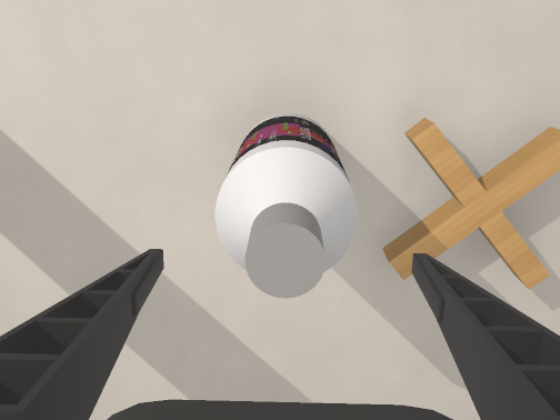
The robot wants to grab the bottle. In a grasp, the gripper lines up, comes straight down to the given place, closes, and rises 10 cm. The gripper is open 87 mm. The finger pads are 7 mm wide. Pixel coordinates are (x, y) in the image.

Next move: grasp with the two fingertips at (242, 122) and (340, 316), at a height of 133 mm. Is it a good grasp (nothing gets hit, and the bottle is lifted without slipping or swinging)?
Yes.
